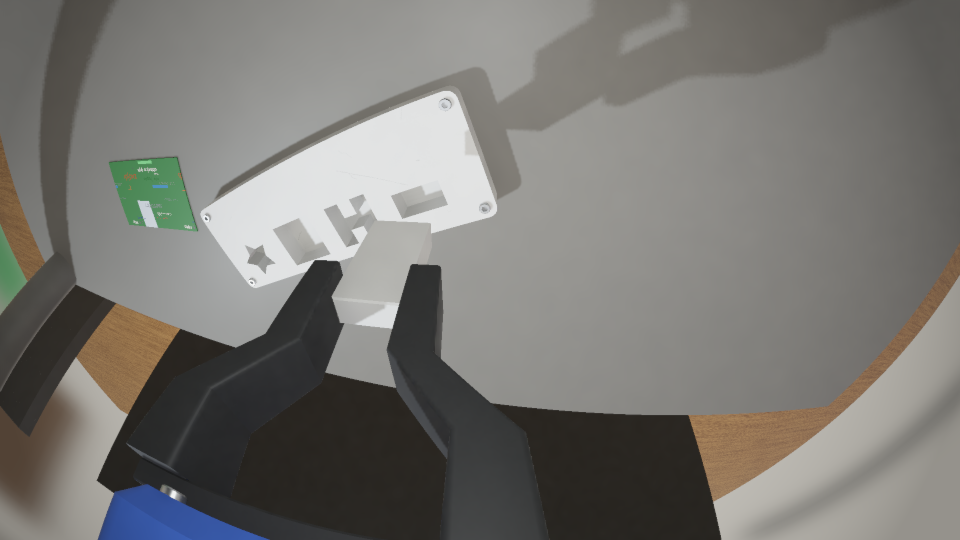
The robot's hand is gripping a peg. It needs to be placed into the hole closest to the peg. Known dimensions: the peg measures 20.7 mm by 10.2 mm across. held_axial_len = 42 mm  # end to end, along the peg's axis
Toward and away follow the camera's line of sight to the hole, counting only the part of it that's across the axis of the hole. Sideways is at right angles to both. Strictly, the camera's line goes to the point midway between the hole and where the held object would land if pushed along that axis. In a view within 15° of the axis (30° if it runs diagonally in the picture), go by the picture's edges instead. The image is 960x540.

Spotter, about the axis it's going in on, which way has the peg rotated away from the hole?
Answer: Clockwise

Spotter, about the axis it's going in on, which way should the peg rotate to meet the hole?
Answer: Counterclockwise

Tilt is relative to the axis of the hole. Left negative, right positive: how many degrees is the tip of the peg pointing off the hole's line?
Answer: 2°

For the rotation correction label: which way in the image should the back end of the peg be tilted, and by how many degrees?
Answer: Right, 2°

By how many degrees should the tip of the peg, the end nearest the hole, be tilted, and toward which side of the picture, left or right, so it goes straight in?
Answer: 2° to the left

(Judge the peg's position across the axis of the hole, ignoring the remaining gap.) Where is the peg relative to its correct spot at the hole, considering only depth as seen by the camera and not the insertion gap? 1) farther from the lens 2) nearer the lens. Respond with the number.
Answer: 2

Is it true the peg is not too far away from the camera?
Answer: Yes

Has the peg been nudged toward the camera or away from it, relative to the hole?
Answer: Toward it
